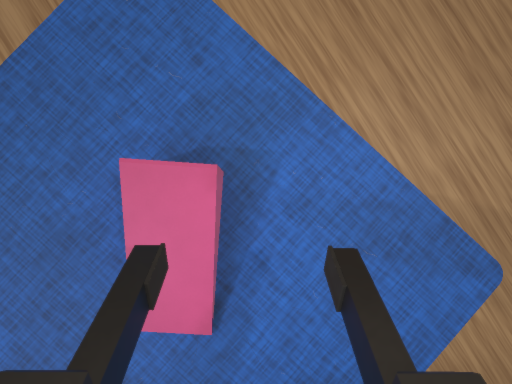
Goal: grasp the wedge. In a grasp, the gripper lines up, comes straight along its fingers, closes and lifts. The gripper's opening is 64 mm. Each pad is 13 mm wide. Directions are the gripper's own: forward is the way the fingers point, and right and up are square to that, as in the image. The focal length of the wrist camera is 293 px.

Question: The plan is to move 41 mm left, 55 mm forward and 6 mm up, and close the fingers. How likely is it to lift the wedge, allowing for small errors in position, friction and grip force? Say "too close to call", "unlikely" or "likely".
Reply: likely

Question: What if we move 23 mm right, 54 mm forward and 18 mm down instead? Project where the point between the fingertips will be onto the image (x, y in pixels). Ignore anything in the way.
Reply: (286, 220)

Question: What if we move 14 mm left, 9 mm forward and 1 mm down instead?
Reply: (214, 243)
